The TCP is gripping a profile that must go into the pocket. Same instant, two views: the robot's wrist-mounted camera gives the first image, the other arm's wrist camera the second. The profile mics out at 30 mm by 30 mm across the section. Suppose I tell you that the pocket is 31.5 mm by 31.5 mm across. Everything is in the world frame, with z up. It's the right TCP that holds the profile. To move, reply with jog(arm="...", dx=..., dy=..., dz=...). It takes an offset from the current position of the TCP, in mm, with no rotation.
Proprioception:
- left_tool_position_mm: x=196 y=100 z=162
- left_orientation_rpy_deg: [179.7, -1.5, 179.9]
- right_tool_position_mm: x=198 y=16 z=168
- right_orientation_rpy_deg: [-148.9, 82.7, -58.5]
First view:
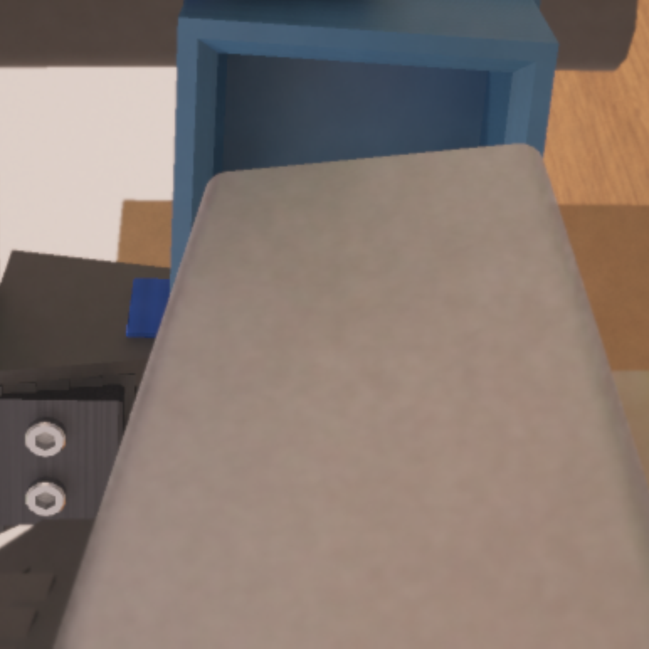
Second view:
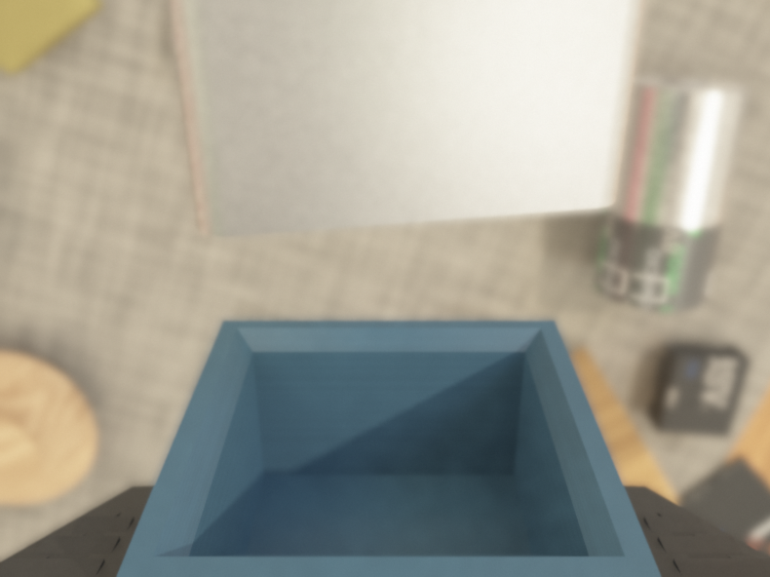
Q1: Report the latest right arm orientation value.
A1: [-148.9, 82.7, -58.5]

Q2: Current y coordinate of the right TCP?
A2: 16

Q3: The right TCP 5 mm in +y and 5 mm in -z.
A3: jog(arm="right", dx=0, dy=5, dz=-5)
